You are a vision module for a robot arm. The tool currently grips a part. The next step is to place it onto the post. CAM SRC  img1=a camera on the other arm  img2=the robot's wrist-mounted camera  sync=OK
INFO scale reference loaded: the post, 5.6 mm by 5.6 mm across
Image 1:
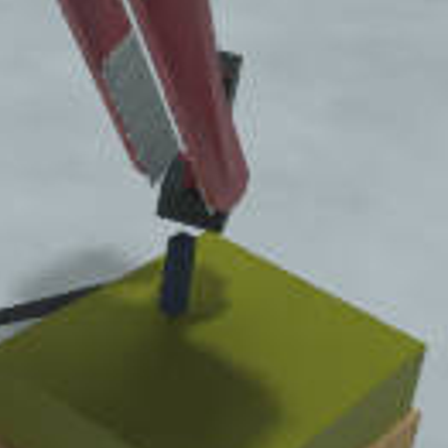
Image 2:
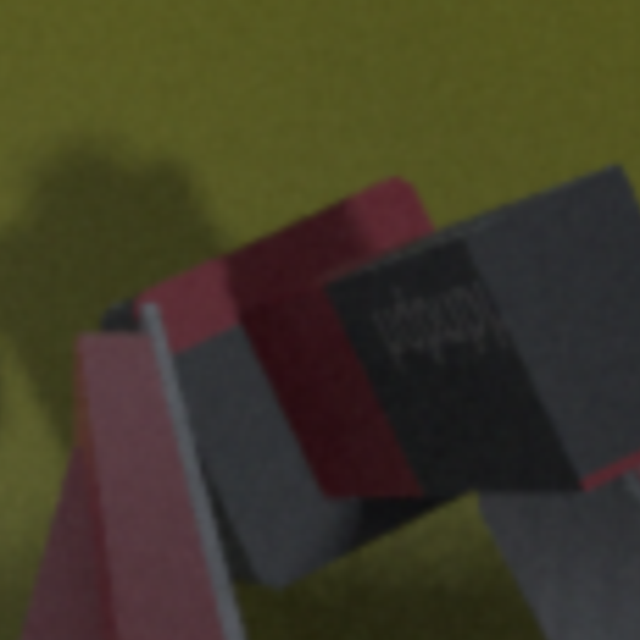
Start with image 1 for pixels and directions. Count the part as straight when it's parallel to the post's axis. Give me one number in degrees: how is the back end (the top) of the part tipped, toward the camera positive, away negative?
+8.2°

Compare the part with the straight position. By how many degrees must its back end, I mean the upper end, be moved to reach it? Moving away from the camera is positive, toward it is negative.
+8.2°

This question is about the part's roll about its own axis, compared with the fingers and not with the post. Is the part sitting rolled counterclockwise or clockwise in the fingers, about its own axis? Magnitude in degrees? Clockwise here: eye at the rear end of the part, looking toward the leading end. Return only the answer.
24.7° counterclockwise

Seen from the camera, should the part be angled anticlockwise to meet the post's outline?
No

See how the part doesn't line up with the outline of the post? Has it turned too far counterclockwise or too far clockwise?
counterclockwise
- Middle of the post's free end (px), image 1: [183, 236]
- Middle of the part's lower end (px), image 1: [196, 206]
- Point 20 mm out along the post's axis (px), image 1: [194, 160]
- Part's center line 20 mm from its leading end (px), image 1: [209, 135]
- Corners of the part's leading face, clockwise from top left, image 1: [172, 178], [237, 196], [221, 236], [154, 217]
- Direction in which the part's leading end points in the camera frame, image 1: [-0.15, 0.79, 0.59]
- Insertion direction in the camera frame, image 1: [-0.13, 0.87, 0.47]
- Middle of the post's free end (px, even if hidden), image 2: [234, 436]
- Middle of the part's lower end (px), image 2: [287, 388]
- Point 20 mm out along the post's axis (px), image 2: [300, 377]
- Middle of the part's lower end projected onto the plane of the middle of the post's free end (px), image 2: [260, 412]
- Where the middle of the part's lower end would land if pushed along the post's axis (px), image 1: [192, 237]
